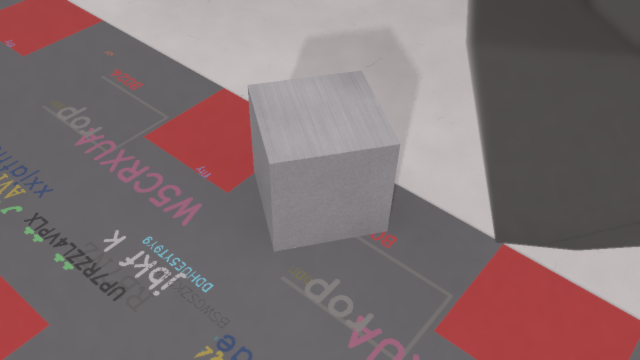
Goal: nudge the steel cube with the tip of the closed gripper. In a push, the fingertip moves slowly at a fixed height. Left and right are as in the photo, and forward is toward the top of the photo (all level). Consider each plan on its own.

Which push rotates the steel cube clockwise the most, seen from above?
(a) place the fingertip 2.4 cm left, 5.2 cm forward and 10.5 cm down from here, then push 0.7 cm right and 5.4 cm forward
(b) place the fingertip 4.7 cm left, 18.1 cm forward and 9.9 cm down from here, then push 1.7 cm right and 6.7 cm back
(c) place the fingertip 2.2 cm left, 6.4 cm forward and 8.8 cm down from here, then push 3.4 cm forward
(b)
